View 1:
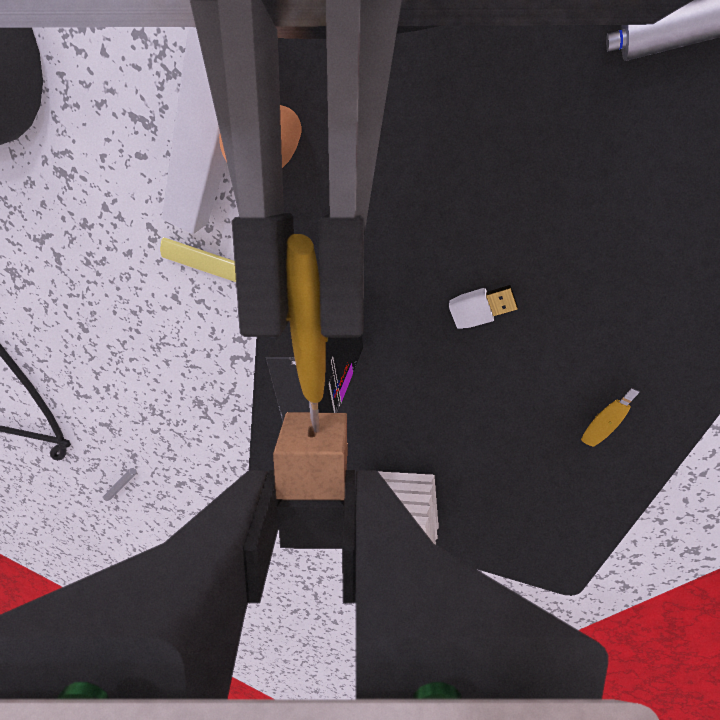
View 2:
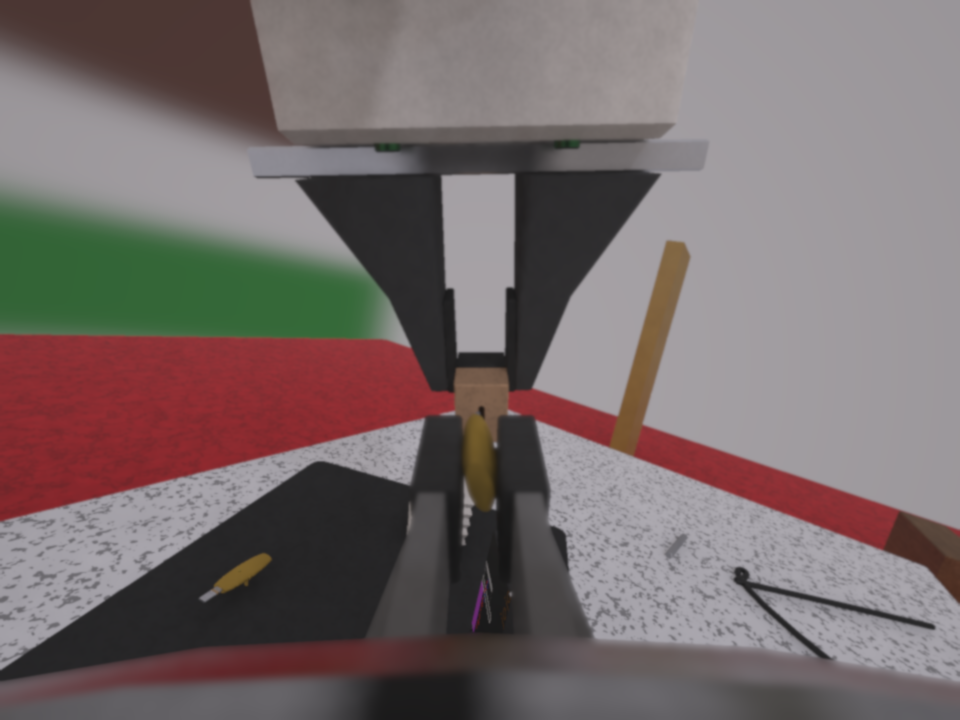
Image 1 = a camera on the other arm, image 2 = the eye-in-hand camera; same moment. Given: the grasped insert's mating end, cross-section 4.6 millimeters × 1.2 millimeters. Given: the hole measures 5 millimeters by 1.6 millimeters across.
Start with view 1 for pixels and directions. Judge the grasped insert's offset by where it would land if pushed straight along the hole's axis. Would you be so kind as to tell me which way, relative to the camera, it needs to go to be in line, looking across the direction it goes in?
Toward the camera

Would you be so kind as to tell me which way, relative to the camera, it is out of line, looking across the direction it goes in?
Away from the camera

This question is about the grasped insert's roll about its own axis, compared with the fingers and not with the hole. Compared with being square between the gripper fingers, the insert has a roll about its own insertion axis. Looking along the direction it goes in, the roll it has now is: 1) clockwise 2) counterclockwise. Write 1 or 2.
2

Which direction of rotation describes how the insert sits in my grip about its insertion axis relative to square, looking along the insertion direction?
Counterclockwise

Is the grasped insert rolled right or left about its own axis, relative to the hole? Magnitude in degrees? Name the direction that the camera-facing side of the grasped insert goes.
right, 16°

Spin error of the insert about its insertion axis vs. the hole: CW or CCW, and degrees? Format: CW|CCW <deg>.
CCW 16

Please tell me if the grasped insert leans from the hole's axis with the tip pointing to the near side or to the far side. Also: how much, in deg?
far side, 16°

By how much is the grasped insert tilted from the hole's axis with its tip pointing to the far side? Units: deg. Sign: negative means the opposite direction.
16

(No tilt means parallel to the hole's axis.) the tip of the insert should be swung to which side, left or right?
left
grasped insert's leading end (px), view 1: [315, 425]
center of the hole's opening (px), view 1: [312, 430]
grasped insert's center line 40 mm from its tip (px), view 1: [300, 246]
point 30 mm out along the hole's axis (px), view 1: [307, 288]
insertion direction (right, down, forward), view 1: [0.00, 0.93, 0.38]
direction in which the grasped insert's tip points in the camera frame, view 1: [0.01, 0.79, 0.62]
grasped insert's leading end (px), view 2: [479, 419]
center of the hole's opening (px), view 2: [481, 414]
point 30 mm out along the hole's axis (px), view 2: [482, 496]
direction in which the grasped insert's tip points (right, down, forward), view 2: [0.00, -0.11, 0.99]
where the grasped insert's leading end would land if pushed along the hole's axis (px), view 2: [479, 418]
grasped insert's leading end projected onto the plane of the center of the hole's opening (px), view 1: [315, 428]

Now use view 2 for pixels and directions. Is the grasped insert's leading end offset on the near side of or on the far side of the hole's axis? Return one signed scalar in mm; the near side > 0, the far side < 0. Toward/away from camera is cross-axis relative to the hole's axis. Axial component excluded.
-1.0

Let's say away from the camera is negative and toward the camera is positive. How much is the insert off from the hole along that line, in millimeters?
-1.0 mm
